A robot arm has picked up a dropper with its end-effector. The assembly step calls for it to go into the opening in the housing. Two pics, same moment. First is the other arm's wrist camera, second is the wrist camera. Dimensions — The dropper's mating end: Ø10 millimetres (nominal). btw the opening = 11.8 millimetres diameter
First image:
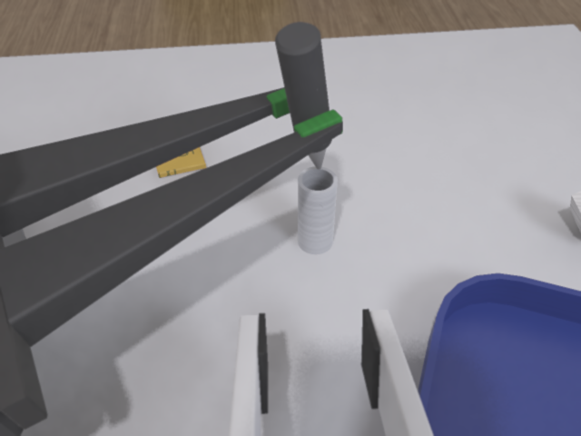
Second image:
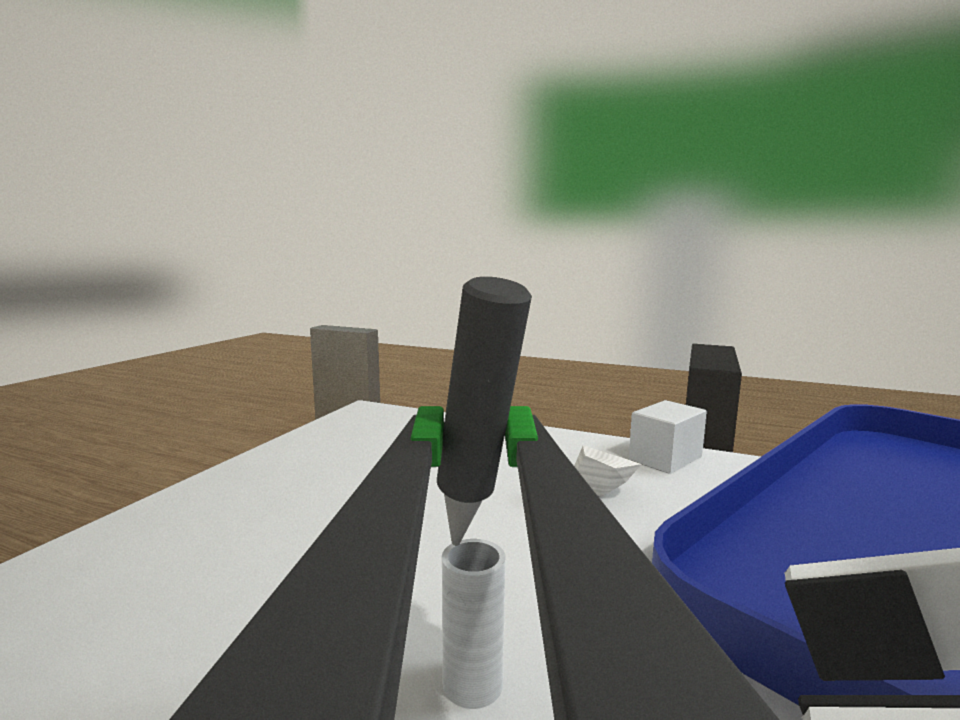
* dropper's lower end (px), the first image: [318, 167]
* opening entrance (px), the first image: [317, 179]
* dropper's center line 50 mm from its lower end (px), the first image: [302, 69]
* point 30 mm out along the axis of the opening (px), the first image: [320, 112]
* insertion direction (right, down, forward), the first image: [0.01, 0.69, 0.73]
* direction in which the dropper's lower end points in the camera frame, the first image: [0.14, 0.50, 0.86]
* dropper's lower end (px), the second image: [455, 542]
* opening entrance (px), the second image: [473, 556]
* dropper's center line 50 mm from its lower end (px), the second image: [487, 349]
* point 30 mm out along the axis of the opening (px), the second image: [474, 431]
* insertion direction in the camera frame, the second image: [-0.01, 0.98, 0.21]
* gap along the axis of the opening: 1.6 mm
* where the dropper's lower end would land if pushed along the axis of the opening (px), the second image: [455, 548]
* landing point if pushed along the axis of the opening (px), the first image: [318, 170]
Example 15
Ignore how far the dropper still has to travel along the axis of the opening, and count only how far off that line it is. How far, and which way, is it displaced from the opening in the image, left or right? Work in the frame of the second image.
4.1 mm left
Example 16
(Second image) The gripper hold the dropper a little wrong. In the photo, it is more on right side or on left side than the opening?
Left side
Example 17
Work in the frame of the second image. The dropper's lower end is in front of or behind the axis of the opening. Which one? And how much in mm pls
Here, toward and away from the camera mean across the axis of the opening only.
behind, 3.0 mm
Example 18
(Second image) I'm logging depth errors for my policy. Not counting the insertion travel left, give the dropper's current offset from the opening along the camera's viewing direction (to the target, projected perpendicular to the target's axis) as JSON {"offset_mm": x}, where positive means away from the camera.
{"offset_mm": 3.0}
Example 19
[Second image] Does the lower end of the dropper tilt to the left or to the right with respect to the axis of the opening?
left
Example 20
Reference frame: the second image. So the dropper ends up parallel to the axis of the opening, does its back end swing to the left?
yes
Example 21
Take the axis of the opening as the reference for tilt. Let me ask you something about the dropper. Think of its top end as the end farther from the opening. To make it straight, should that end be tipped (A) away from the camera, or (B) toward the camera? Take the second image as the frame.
A
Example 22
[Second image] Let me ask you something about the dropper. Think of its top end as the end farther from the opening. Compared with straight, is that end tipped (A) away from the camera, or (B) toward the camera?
B
